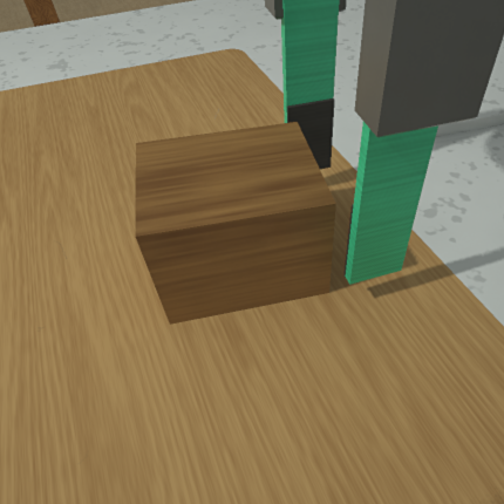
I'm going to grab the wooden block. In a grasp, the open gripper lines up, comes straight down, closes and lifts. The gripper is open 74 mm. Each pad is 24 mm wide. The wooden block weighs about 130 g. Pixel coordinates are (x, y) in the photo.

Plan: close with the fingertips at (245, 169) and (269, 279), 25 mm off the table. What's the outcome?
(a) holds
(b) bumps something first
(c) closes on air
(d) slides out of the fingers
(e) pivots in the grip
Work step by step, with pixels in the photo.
Way in: clear.
The fingers overlap it by 26 mm from their tips.
Width at the pads: 59 mm
Once gripped, the pads press on it head-on.
Weight: about 130 g
Center of mass: (235, 220), 9 mm horizontally from the middle of where it's gripped
The pads can hold that.
Answer: a
